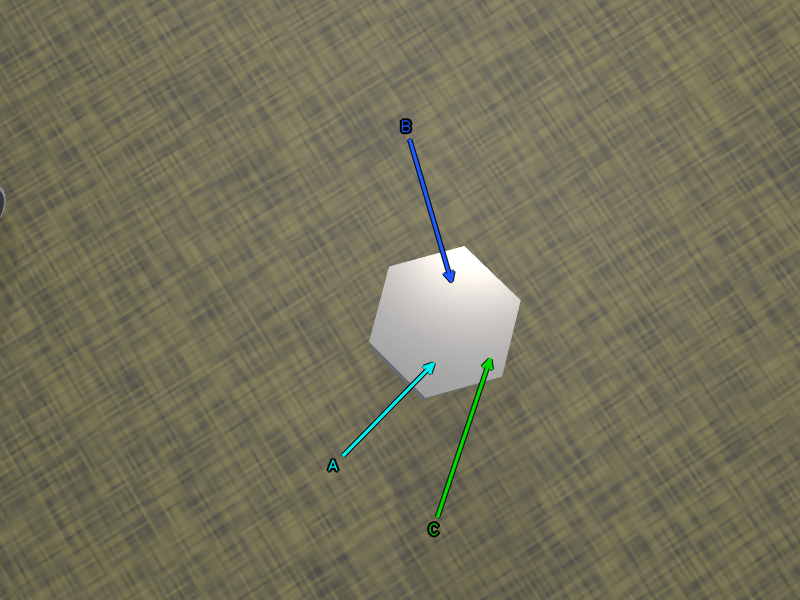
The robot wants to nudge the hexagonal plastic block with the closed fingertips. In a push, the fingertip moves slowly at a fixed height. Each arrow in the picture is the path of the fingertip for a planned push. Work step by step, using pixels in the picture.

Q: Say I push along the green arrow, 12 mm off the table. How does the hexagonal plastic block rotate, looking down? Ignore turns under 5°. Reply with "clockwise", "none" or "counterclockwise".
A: Center of mass: (441, 327)
Path: (437, 516) to (489, 359)
Looking along the push, its line passes 14 mm right of the center of mass.
Pushing on the right turns it counterclockwise.
Answer: counterclockwise
